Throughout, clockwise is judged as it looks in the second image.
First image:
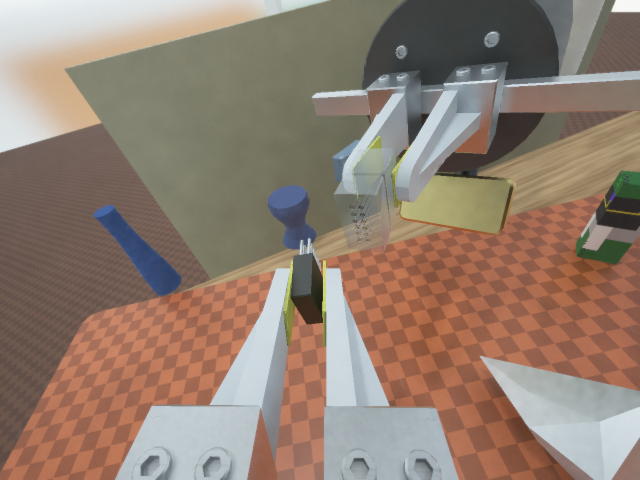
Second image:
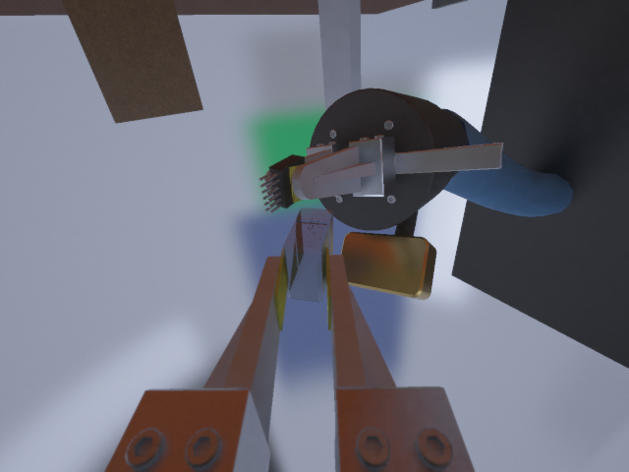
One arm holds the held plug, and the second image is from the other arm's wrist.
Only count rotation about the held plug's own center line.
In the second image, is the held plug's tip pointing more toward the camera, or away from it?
toward

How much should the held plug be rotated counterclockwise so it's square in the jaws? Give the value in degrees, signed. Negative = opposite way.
14
